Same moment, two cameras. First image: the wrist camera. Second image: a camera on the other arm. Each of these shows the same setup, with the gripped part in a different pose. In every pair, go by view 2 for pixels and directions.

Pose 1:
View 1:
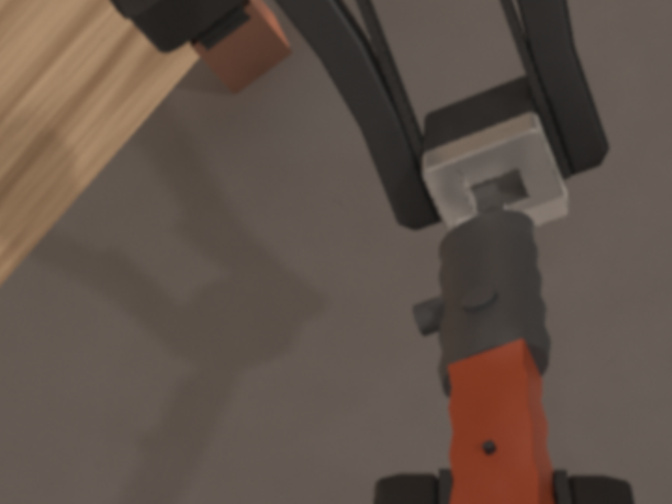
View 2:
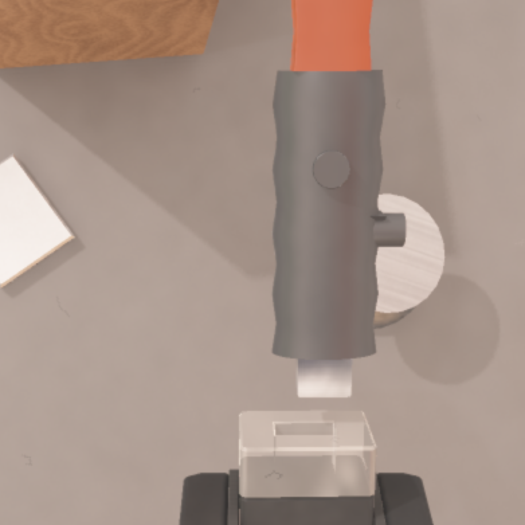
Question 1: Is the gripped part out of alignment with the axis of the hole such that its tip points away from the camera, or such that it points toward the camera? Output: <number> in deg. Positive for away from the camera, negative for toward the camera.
0
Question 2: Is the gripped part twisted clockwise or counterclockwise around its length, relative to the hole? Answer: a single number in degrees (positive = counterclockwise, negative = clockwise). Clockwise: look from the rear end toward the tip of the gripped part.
0
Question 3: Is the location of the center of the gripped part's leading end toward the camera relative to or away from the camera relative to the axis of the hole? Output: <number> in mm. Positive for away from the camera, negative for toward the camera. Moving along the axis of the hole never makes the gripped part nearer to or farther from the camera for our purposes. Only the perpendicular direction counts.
2
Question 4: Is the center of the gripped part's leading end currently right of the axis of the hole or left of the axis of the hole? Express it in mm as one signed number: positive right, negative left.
2
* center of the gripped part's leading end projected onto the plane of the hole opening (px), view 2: [322, 424]

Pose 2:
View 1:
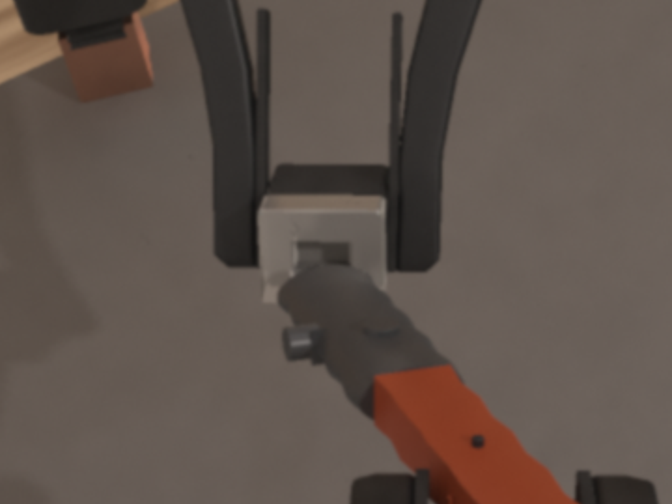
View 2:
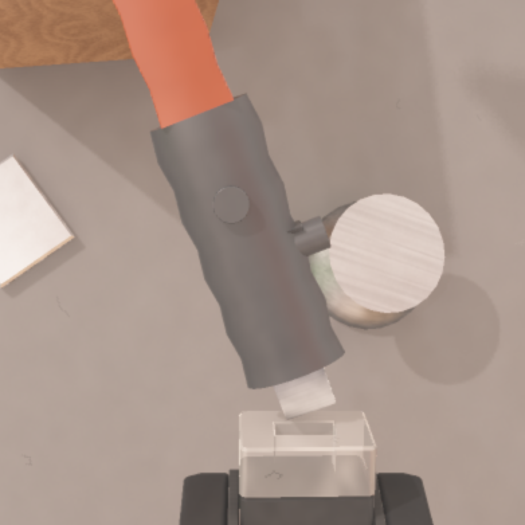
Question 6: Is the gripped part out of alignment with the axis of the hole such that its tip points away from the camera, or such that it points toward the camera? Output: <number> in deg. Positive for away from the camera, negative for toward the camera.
2
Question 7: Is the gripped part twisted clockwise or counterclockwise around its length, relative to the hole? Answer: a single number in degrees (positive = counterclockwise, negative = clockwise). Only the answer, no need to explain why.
0
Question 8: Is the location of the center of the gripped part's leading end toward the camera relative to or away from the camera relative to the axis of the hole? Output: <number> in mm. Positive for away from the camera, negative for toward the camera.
2
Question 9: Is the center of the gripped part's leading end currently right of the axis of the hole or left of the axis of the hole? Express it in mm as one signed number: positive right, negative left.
1
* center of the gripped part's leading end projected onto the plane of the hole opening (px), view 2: [310, 422]

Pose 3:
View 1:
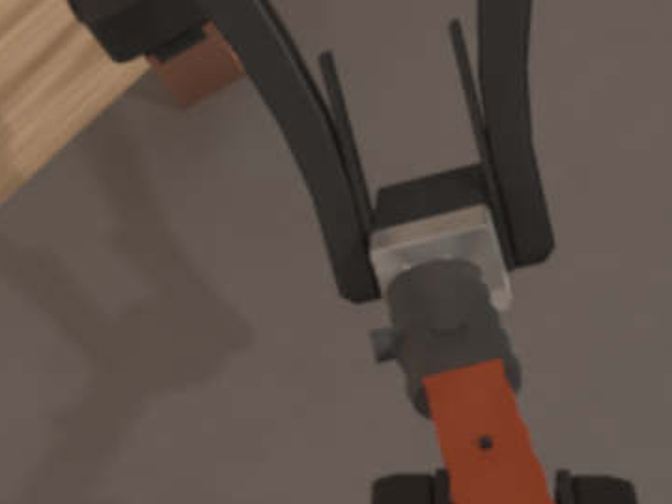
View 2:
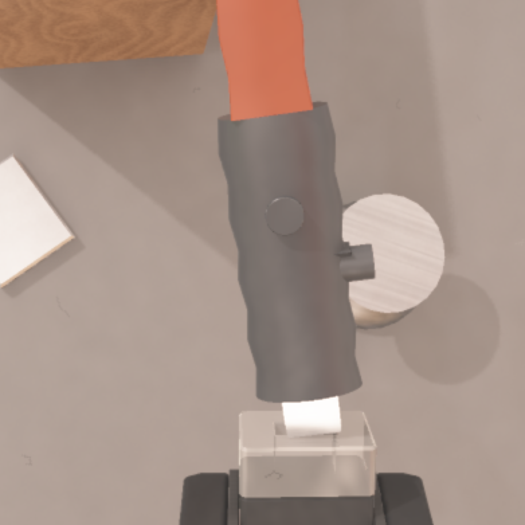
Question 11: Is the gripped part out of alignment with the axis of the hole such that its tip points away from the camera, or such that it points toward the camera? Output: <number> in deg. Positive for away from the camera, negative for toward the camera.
6
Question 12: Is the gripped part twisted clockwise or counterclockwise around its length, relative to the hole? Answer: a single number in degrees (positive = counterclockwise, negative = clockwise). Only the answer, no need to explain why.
-3
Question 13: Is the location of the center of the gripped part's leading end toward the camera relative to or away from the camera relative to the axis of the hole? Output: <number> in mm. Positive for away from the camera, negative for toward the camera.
-2
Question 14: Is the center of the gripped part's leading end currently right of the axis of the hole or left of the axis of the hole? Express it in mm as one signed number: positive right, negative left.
1
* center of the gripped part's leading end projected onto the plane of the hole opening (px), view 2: [314, 434]
